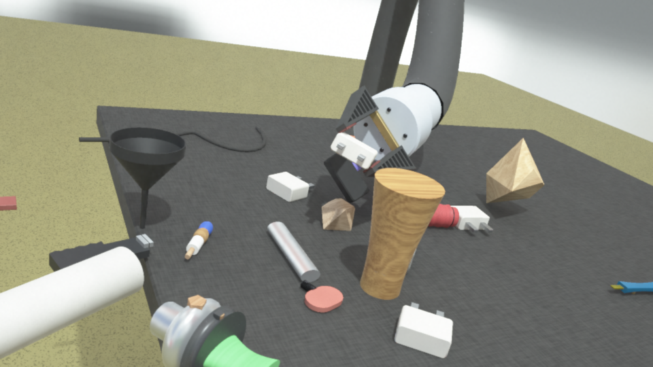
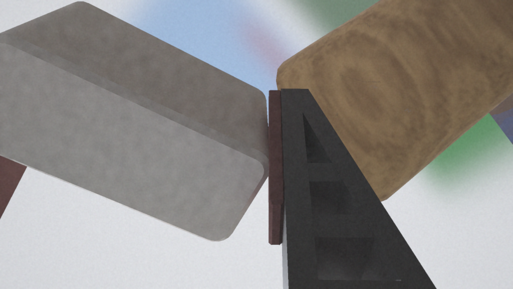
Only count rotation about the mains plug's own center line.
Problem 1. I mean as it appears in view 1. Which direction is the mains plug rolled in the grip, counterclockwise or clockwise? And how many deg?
28° counterclockwise
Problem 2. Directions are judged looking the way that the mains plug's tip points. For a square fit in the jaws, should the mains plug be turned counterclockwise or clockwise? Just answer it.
Counterclockwise
